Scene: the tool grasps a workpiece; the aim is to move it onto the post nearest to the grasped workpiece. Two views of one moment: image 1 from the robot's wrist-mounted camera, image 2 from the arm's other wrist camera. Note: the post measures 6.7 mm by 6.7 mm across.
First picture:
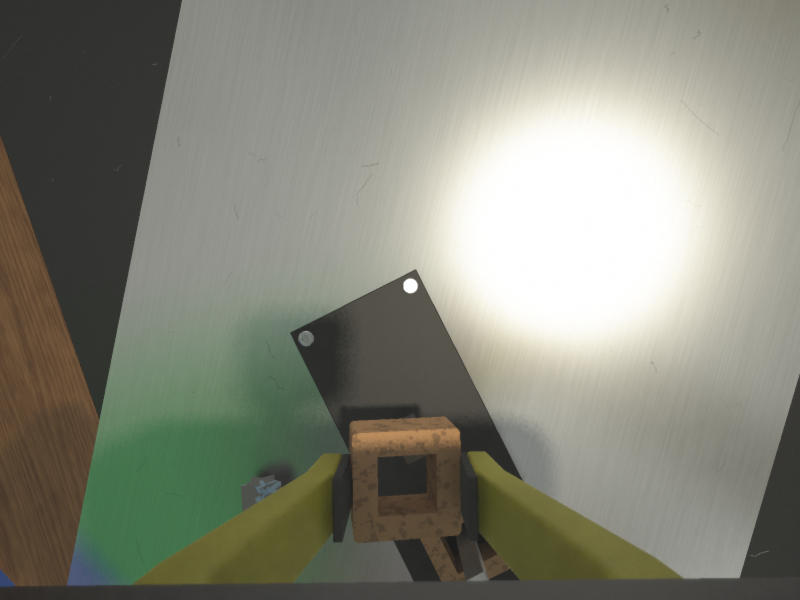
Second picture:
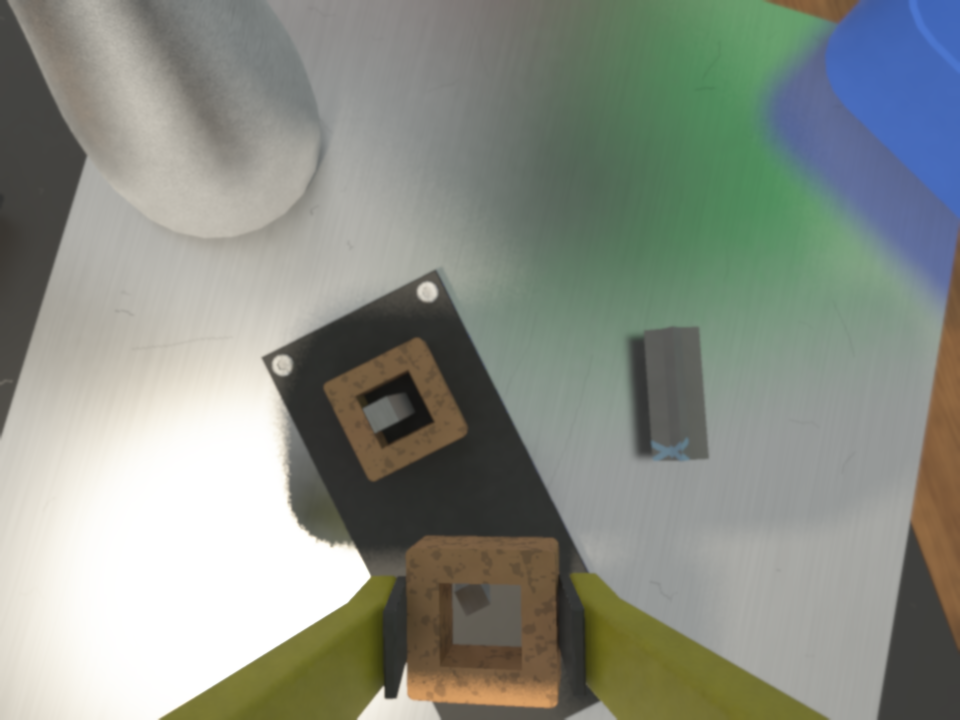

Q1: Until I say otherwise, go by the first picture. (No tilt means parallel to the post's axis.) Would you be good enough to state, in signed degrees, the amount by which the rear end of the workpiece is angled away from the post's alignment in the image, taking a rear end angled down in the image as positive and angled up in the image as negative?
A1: +2°
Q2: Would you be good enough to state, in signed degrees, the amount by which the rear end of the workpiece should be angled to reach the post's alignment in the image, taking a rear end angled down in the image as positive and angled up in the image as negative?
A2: -2°
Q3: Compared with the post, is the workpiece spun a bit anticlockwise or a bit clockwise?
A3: clockwise
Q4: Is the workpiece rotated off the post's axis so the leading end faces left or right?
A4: Left
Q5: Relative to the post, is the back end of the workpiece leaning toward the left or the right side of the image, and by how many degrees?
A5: Toward the right side, 9 degrees
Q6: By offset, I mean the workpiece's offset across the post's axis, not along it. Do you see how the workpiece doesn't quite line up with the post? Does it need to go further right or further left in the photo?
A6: It needs to go further right.
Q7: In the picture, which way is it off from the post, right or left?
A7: left
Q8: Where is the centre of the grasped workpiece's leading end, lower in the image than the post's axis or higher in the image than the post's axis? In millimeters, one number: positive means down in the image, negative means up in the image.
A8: 2
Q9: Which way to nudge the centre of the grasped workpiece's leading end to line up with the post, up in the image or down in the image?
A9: Up
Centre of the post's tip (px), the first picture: (412, 451)
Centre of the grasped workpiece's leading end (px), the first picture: (399, 468)
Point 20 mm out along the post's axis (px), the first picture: (413, 469)
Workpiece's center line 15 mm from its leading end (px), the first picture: (407, 485)
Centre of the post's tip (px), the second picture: (472, 598)
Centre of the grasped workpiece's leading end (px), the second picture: (489, 606)
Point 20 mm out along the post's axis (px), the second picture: (471, 625)
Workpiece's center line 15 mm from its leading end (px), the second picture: (480, 626)
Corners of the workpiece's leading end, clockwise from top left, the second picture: (421, 535), (558, 537), (561, 680), (422, 674)
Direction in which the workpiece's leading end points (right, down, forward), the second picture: [0.16, 0.06, 0.99]
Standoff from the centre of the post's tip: 13 mm
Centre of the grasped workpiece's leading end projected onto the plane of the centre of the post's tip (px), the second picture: (489, 590)
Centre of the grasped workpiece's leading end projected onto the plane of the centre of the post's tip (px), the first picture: (400, 457)
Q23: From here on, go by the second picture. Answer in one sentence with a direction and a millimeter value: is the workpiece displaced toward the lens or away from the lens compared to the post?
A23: It is displaced 2 mm toward the lens.
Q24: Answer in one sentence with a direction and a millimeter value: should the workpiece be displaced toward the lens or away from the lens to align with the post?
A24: It should be displaced 2 mm away from the lens.
